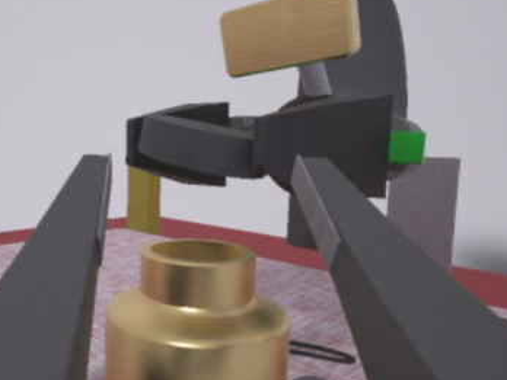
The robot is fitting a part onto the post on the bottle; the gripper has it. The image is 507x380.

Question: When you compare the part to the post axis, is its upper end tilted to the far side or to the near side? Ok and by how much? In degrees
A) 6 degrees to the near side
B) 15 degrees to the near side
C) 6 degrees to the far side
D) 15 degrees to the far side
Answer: A
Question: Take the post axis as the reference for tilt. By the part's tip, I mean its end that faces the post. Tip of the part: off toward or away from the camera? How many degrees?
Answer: Away, 6°
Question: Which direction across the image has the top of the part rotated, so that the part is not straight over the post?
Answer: Right
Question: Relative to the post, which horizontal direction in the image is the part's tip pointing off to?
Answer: Left
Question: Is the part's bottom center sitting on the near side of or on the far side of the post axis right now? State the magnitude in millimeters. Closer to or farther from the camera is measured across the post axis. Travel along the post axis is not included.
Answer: Can't tell exactly from this view: probably between 9.0 mm to the near side and 2.0 mm to the far side. I'd look again from closer, or from another side.
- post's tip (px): (197, 249)
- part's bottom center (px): (200, 162)
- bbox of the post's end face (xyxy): [143, 238, 254, 263]
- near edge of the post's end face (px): (197, 263)
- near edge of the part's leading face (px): (198, 171)
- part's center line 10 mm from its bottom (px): (206, 136)
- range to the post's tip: 18.5 cm
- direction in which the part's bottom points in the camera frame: [-0.19, 0.95, 0.23]
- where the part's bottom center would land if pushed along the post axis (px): (197, 249)
